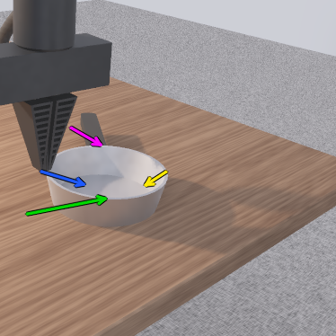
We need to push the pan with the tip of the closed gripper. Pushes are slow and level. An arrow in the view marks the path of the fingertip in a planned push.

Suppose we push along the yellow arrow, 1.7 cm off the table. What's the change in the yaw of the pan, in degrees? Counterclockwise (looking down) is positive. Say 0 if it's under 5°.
-15
